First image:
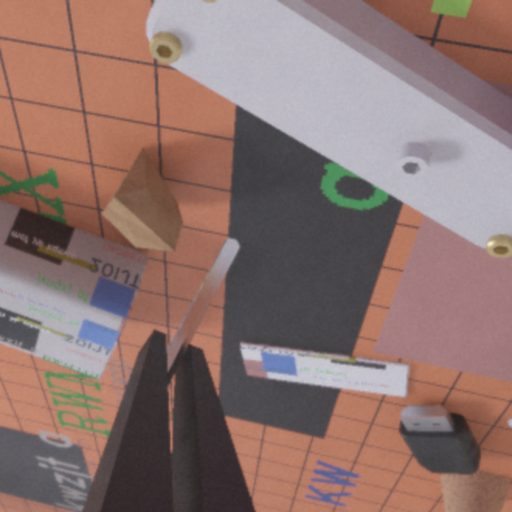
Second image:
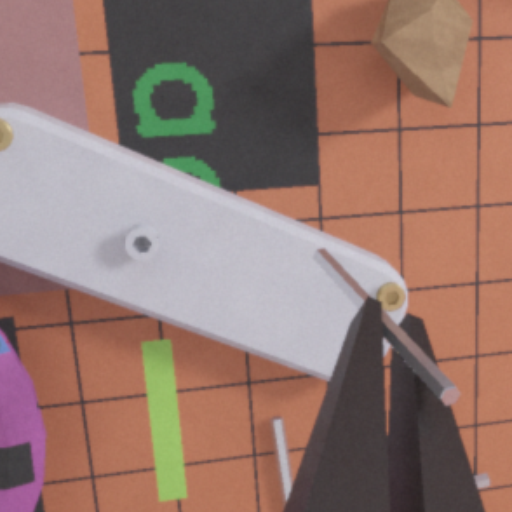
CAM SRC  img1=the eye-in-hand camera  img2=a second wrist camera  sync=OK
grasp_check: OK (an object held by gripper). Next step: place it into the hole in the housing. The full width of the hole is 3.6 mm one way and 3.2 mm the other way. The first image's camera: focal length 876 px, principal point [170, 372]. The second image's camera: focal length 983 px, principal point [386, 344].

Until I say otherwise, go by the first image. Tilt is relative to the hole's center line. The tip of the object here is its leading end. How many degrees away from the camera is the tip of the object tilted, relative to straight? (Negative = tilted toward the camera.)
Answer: 8°
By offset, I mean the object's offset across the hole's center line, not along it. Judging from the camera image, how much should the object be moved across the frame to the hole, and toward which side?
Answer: 29.2 mm toward the right
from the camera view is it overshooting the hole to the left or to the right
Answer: to the left
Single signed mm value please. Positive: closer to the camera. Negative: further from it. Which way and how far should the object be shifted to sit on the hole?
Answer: 1.8
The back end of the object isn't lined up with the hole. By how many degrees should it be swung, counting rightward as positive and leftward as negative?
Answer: +8°
